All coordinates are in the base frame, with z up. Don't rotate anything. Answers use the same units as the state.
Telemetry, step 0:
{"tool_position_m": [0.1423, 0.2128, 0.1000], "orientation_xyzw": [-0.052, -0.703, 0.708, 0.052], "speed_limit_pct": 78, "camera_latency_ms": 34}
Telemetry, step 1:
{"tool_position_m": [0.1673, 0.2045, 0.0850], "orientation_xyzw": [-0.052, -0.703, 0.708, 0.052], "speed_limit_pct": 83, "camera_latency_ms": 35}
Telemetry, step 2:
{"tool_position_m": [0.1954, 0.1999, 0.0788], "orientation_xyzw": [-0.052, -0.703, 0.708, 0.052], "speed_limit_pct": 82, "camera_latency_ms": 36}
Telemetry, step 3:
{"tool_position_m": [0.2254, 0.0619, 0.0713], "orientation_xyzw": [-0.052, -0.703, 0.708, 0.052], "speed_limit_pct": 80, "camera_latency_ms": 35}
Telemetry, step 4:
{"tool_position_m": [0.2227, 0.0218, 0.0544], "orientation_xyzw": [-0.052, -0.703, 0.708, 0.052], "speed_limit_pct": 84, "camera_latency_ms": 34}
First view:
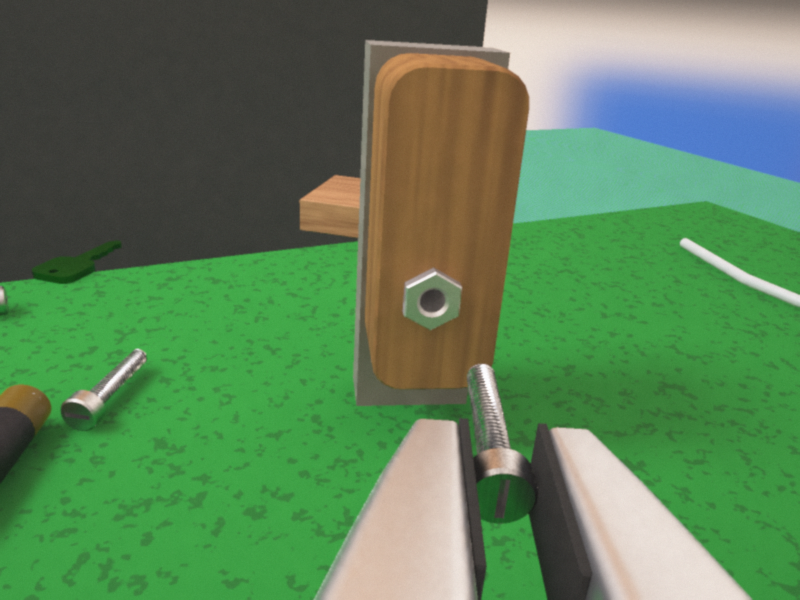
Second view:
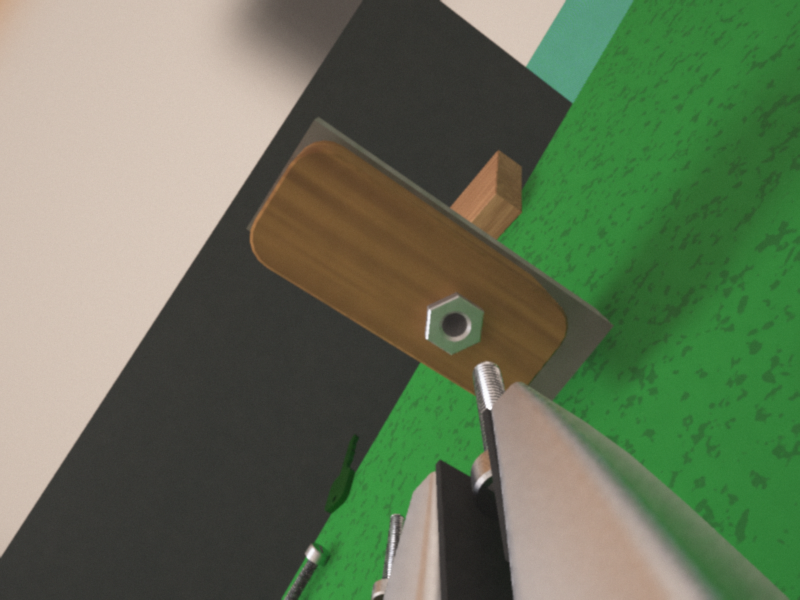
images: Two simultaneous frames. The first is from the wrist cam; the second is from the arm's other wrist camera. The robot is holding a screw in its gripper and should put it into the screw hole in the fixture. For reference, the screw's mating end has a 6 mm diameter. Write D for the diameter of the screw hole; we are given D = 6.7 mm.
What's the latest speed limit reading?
84%
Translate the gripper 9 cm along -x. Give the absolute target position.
[0.1327, 0.0218, 0.0544]
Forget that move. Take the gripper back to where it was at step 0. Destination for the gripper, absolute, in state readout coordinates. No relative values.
[0.1423, 0.2128, 0.1000]
